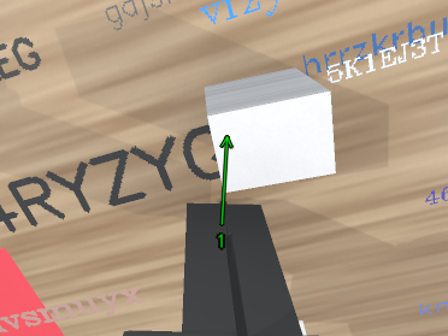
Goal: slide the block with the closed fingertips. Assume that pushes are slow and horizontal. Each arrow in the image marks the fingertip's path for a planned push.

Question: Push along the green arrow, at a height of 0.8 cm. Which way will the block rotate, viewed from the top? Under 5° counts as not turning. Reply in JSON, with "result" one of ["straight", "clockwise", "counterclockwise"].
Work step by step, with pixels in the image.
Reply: The push goes from [221, 224] to [227, 136].
In the image, it goes mostly up.
The center of mass is at [262, 125]. Projected to the push's height, it's at [259, 119].
The push's line passes left of the center of mass.
Pushing up, left of the center of mass, turns it clockwise.
Answer: {"result": "clockwise"}
